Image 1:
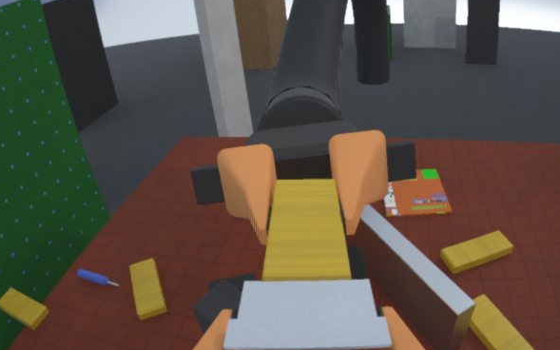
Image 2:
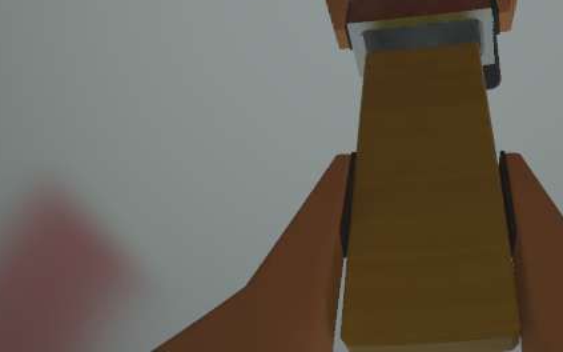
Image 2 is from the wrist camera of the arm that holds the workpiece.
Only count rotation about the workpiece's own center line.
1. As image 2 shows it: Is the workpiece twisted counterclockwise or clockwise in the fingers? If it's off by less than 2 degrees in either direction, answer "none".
counterclockwise
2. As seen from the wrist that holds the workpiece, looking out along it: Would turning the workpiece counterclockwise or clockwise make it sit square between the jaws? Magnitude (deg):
clockwise, 6 degrees
